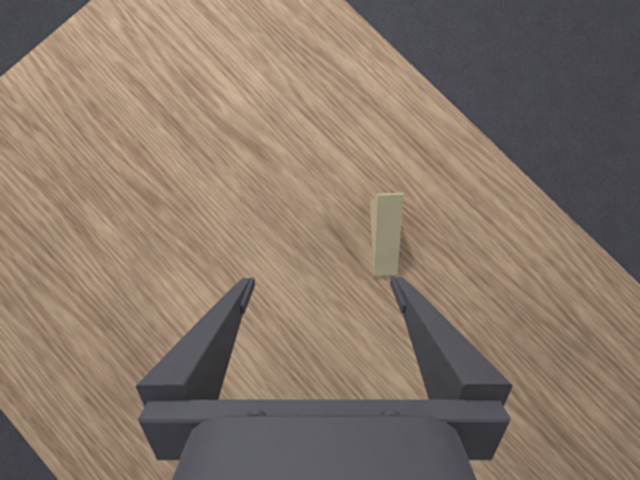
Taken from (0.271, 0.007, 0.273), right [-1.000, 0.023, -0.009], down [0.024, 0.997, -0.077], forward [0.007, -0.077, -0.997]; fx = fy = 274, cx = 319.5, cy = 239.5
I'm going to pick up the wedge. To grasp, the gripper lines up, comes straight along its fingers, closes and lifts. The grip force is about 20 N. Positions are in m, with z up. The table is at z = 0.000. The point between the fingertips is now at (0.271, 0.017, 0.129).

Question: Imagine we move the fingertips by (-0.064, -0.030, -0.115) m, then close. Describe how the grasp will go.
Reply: It's held firmly, and lifts cleanly.
